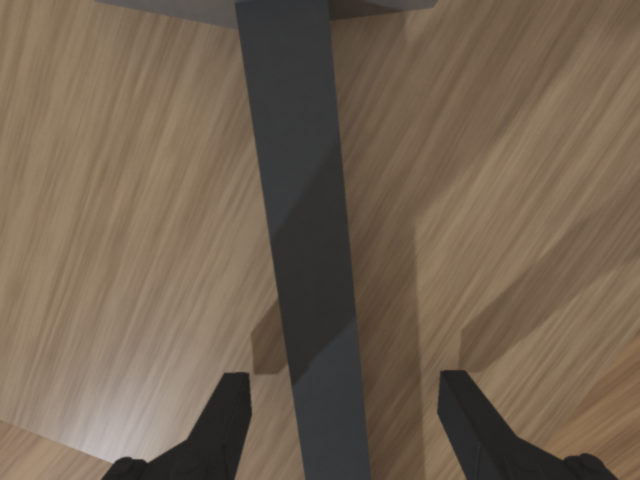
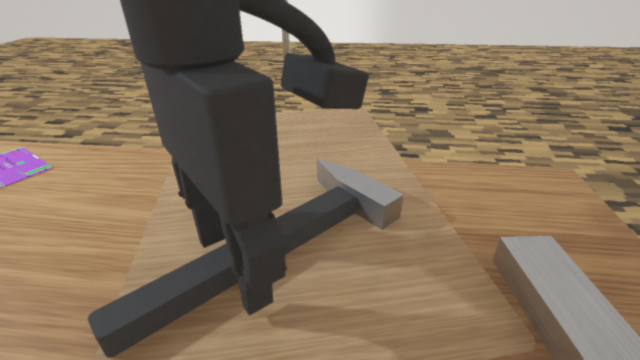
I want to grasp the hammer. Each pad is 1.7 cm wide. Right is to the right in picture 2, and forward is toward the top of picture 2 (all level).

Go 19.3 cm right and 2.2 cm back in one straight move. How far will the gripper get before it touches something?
About 2.1 cm
